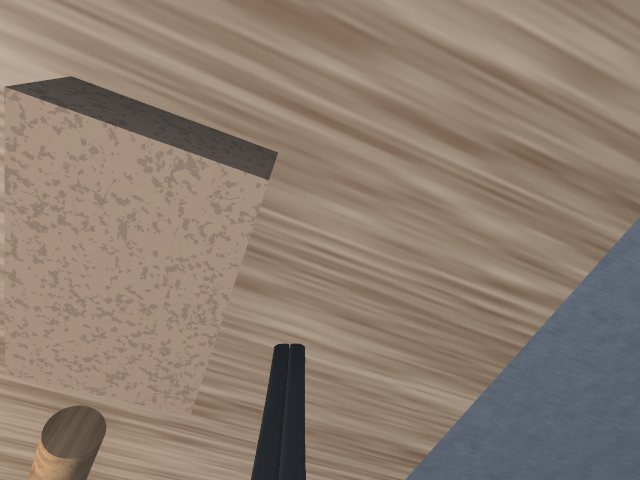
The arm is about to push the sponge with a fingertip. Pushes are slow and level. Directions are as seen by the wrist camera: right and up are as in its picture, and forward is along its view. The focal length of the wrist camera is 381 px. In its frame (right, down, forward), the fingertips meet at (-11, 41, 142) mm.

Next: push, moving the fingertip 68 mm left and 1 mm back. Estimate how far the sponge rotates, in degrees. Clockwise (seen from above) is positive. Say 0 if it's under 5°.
34

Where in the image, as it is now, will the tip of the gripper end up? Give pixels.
(106, 351)

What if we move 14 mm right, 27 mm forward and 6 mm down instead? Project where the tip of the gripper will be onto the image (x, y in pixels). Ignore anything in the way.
(327, 347)

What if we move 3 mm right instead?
(298, 350)

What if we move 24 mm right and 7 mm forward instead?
(352, 344)

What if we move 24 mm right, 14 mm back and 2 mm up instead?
(357, 355)

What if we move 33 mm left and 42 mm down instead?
(202, 464)

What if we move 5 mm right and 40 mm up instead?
(304, 242)
